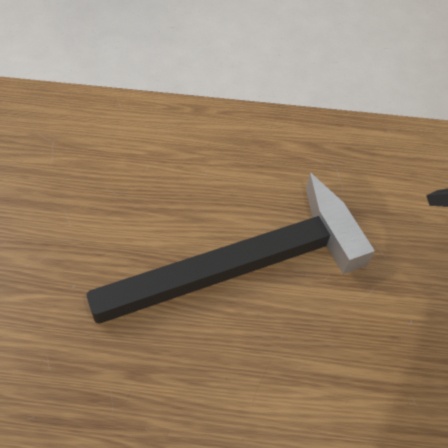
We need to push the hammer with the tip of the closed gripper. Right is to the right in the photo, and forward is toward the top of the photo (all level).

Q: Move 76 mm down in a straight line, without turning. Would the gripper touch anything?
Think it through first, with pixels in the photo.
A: Path of the gripper's tip: [433, 197] to [403, 248]
Height above the table: 71 mm to -4 mm
After 70 mm, a finger hits the table at [408, 248].
Answer: Yes.
